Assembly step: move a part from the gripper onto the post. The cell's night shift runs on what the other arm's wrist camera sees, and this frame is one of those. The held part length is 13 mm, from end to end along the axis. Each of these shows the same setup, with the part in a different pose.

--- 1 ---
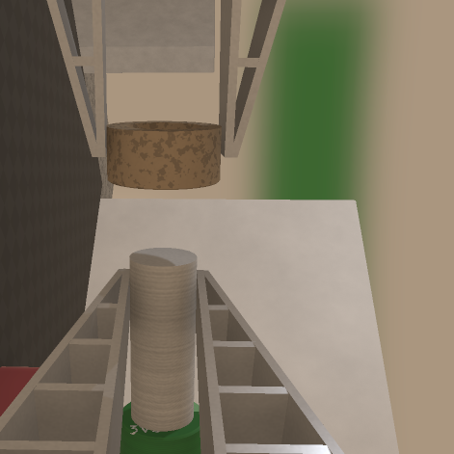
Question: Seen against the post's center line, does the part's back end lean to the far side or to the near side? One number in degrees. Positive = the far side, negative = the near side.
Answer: 0.0

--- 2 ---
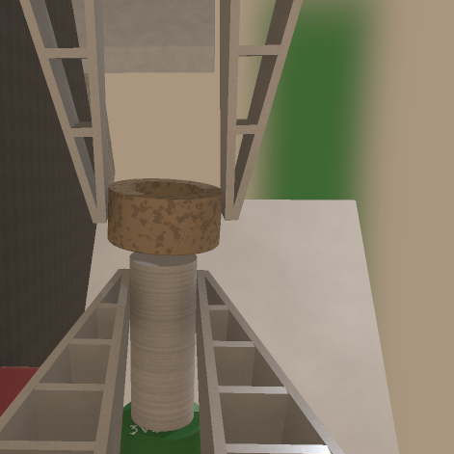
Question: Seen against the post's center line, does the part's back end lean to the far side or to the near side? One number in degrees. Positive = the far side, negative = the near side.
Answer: 0.1

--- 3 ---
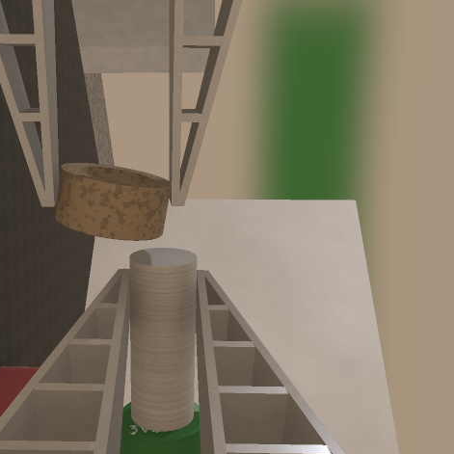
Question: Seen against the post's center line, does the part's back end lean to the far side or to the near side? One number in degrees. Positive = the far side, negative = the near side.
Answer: 0.3

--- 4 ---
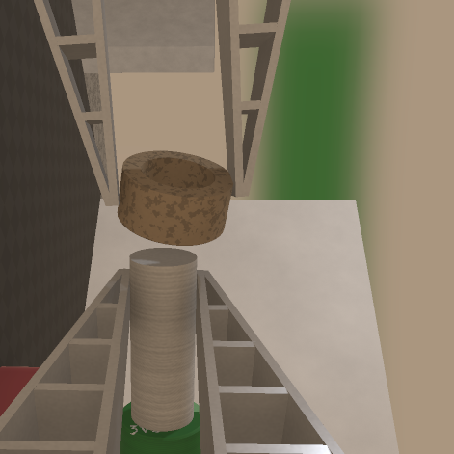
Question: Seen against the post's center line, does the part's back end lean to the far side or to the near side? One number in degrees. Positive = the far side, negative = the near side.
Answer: -13.7

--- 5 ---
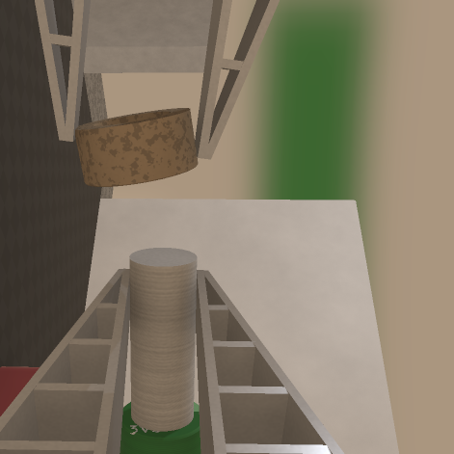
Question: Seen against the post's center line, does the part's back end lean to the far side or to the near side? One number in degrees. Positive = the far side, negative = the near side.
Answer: -0.5

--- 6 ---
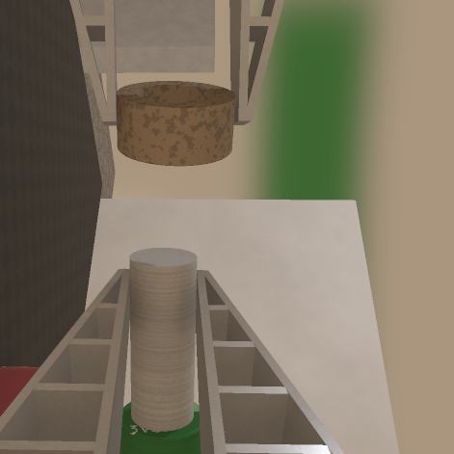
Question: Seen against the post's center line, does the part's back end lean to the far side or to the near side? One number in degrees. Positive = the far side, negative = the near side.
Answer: -10.2

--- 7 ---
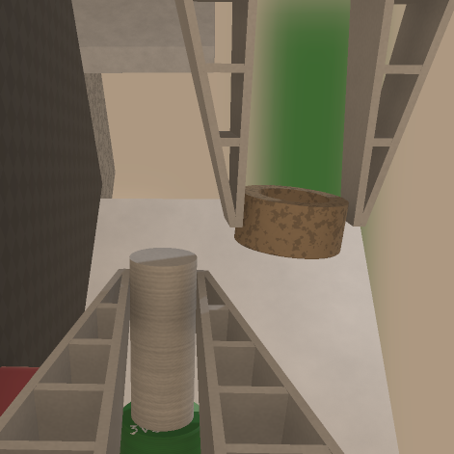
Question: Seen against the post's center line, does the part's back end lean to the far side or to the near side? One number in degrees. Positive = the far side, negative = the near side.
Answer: 0.8

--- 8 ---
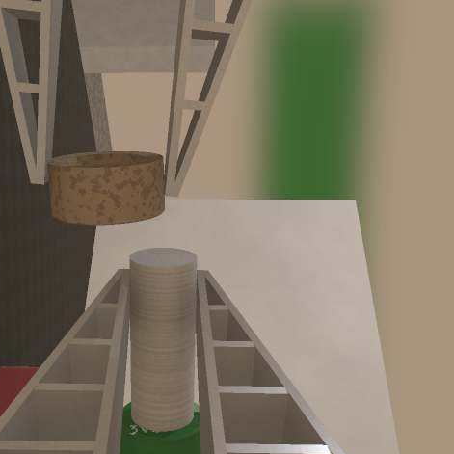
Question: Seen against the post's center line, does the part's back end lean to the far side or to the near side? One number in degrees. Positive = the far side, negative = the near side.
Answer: -0.1
